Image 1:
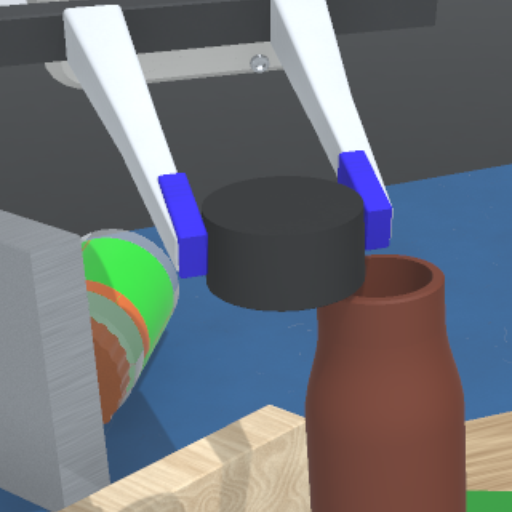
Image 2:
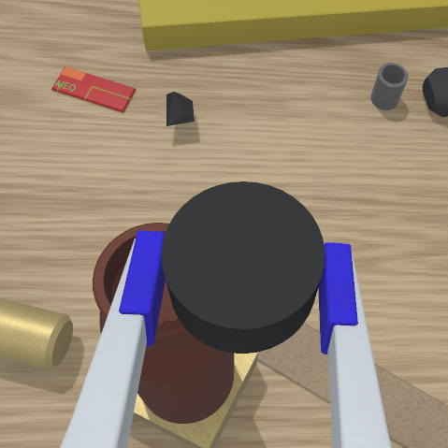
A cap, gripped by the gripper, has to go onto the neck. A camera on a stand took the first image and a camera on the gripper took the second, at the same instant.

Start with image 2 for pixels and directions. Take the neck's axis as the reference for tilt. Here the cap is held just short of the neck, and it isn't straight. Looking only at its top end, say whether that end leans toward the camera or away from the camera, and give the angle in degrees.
Away from the camera, 3°
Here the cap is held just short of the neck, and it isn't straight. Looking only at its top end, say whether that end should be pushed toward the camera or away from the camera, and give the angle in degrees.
Toward the camera, 3°
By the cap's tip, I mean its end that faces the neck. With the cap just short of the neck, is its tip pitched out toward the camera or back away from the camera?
Out toward the camera
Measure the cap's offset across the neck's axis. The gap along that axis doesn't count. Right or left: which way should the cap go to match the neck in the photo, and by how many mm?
Left, 19.9 mm
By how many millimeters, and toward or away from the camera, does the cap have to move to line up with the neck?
5.7 mm away from the camera.
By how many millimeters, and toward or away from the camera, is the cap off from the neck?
5.7 mm toward the camera.
